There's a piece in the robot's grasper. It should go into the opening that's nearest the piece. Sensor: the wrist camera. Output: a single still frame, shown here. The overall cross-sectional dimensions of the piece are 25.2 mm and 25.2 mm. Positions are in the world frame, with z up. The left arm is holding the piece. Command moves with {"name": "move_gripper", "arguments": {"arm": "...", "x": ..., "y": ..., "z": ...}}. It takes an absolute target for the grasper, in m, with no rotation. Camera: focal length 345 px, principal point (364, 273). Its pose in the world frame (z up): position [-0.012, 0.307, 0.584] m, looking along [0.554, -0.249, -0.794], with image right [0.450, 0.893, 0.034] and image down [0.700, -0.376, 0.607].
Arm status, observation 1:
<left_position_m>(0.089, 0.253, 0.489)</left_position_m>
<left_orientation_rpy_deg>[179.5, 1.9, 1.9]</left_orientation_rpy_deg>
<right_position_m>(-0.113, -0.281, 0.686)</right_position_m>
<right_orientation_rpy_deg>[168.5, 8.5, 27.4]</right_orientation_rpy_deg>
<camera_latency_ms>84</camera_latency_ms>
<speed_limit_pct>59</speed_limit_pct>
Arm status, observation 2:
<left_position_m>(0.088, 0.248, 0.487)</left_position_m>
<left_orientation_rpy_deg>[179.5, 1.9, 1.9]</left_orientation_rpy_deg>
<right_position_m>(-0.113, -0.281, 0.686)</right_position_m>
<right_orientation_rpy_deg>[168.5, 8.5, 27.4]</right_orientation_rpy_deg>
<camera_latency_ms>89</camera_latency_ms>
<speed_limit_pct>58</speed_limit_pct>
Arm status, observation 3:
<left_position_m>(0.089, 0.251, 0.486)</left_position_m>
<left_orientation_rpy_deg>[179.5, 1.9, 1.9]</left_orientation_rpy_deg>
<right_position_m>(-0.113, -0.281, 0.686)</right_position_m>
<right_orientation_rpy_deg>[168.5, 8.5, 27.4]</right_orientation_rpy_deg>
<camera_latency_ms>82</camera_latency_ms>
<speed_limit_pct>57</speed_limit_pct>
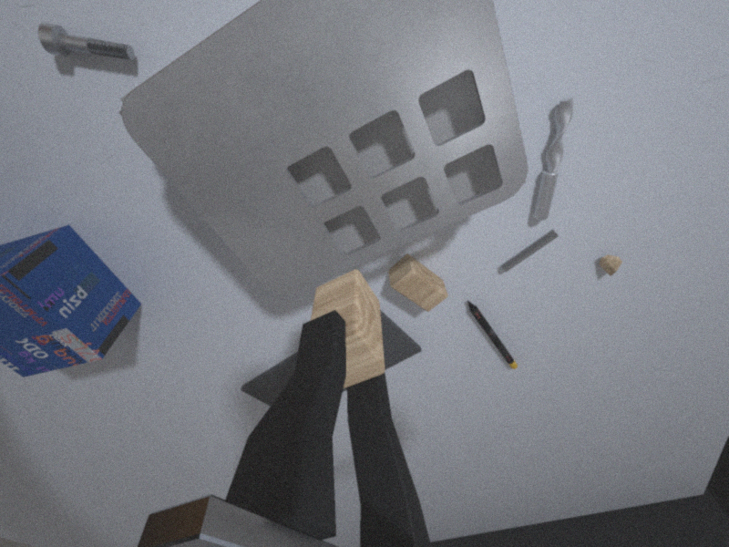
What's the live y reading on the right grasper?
-0.281
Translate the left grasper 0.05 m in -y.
{"name": "move_gripper", "arguments": {"arm": "left", "x": 0.089, "y": 0.201, "z": 0.486}}
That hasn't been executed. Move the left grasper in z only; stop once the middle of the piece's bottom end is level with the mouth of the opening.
{"name": "move_gripper", "arguments": {"arm": "left", "x": 0.089, "y": 0.251, "z": 0.440}}
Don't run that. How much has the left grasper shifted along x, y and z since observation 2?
(0.001, 0.003, -0.001)
